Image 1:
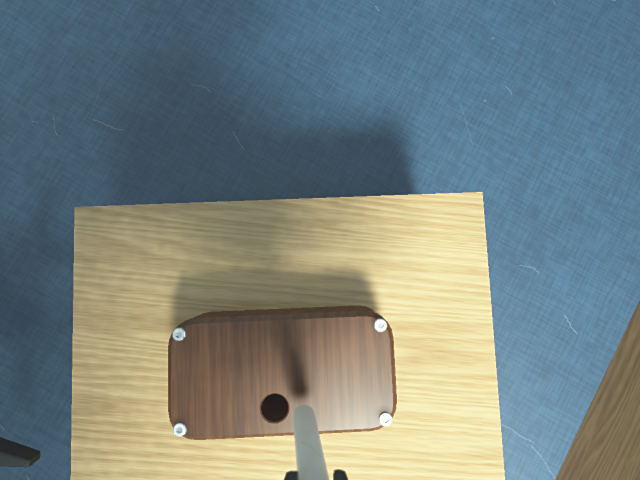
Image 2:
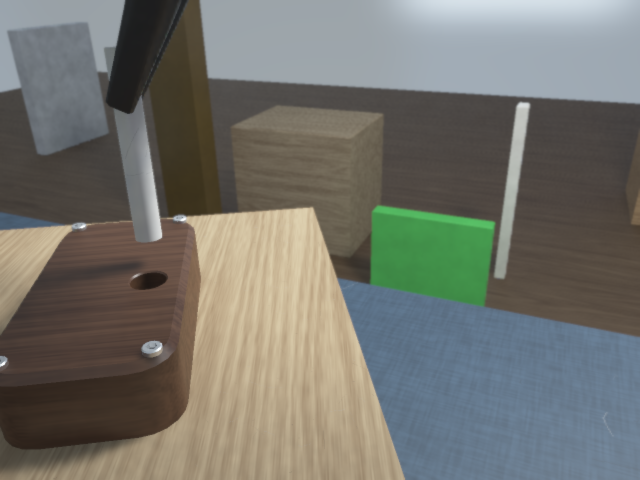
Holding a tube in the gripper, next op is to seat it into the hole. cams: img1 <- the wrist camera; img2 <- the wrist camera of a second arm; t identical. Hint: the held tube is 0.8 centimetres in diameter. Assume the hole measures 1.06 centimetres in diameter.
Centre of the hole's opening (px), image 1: [274, 408]
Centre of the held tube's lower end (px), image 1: [303, 416]
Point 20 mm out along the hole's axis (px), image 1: [267, 432]
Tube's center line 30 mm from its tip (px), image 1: [310, 461]
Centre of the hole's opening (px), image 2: [148, 279]
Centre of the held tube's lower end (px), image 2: [148, 237]
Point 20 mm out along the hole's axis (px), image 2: [137, 218]
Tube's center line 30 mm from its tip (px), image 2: [133, 141]
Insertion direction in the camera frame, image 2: [0.02, 0.90, 0.44]
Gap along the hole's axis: 8.5 mm
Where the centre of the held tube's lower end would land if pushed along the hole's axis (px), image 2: [153, 261]
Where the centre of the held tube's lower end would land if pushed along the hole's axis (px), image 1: [304, 406]
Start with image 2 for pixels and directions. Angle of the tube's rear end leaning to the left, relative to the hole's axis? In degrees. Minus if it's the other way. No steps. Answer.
-0.7
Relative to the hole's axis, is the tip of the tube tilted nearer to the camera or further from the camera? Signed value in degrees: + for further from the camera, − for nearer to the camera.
-5.1
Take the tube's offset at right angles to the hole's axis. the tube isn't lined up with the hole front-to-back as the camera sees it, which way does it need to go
forward, toward the camera
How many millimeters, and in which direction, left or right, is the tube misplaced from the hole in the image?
2.3 mm, right
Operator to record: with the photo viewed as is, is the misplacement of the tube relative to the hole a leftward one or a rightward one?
Rightward
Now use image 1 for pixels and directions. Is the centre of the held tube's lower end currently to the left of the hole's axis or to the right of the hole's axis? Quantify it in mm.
Right, 11.2 mm
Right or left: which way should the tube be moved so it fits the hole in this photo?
left
